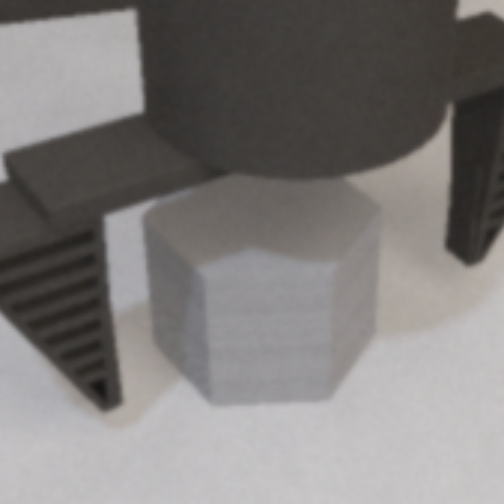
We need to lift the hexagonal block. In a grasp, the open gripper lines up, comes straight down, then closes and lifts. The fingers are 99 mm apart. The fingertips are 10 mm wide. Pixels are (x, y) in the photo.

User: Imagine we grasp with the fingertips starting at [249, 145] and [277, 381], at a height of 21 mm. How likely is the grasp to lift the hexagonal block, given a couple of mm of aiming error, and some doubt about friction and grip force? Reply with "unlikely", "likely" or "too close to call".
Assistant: likely
